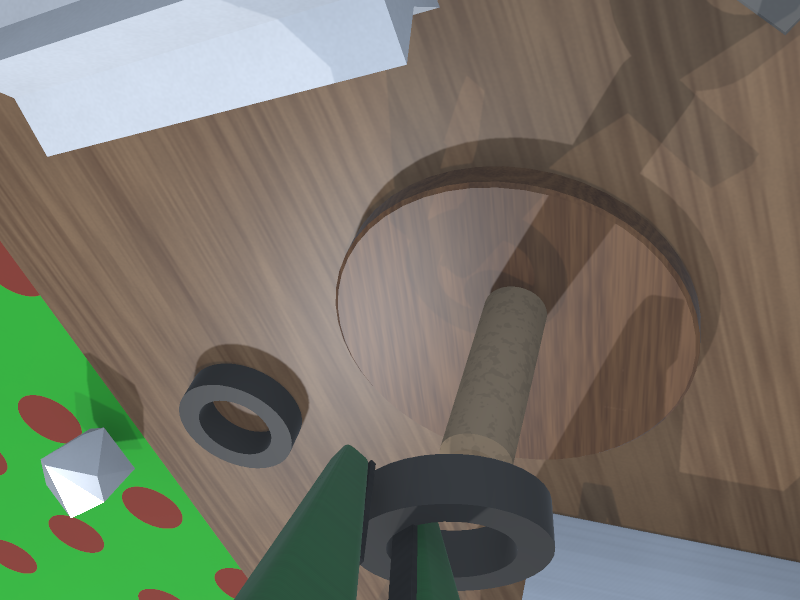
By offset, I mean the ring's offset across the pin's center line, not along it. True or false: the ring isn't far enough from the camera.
True
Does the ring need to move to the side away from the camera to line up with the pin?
Yes
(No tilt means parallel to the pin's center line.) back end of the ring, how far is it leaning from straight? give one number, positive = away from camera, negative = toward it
+8.4°
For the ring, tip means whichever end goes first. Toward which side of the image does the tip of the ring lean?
Left
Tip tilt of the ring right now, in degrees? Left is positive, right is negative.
+13.9°
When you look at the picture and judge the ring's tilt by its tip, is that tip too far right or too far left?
The tip is too far left.
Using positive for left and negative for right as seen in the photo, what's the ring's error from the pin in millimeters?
+2.0 mm
